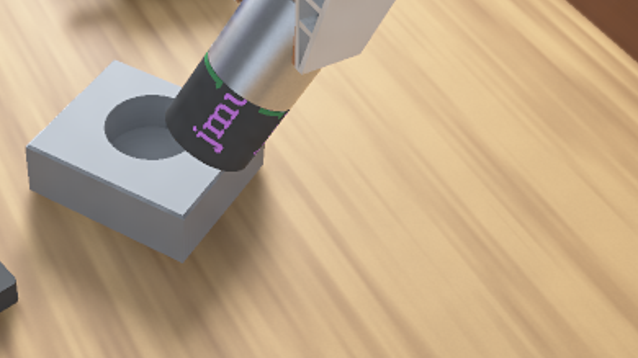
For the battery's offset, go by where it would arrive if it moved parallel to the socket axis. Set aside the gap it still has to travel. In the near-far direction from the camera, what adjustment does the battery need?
Move it farther from the camera.
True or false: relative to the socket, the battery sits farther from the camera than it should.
False
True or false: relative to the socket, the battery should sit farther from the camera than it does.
True
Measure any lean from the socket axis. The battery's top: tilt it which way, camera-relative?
Toward the camera.
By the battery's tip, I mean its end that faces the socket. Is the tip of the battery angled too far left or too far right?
Too far left
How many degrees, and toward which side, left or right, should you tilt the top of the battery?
30 degrees, left
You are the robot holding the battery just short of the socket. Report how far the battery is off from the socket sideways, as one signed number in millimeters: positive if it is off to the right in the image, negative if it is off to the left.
+15.4 mm
